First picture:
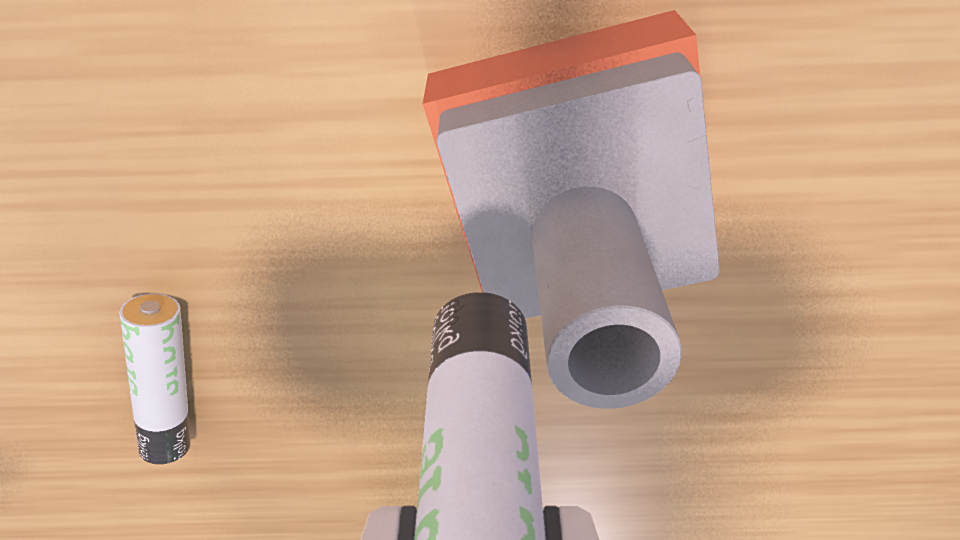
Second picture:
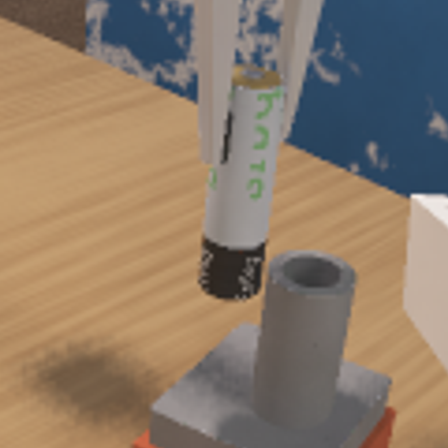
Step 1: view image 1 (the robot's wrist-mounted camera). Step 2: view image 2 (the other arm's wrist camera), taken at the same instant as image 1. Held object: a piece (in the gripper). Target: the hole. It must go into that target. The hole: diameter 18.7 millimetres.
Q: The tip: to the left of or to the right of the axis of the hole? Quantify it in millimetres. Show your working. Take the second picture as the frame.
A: Tip at (229, 284), hole at (312, 271)
Gap along the axis ≈ 1.3 mm
Pushed straight in, it lands at (229, 288)
Its miss has a component of 80.5 px to the left
Scale that way ≈ 3.35 px/mm
Offset = 80.5 / 3.35 = 24.0 mm
So: left, 24.0 mm
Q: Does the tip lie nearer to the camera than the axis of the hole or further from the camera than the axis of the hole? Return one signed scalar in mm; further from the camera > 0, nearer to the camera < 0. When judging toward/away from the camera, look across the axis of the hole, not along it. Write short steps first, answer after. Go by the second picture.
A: The second picture: tip at (229, 284), hole at (312, 271)
The first picture: tip at (479, 329), hole at (614, 361)
Let g be the gap along the axis, d the offset away from the second picture's camera, and s the offset to the right in the second picture
s ≈ -24.0 mm
In the second picture it looks -7.4 mm out along the axis: 0.86 g + 0.51 d + 0.02 s = -7.4
In the first picture it looks -23.8 mm across the axis (right is positive): 0.92 d + 0.38 s = -23.8
Solving: g = 1.4 mm, d = -16.0 mm
So: -16.0
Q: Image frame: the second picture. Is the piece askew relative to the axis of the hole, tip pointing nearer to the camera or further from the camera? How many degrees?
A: 0 deg
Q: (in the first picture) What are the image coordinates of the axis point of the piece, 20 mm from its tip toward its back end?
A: (479, 401)
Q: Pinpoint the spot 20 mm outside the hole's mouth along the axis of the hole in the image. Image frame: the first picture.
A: (631, 433)
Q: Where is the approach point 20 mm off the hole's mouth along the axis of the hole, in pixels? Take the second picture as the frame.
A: (321, 213)
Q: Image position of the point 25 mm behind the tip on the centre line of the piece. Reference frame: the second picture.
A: (237, 209)
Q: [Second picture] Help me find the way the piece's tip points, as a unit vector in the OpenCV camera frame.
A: [-0.05, 0.90, 0.44]
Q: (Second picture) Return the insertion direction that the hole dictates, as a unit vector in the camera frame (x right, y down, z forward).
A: [-0.05, 0.90, 0.44]
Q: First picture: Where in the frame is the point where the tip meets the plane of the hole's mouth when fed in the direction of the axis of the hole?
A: (479, 325)
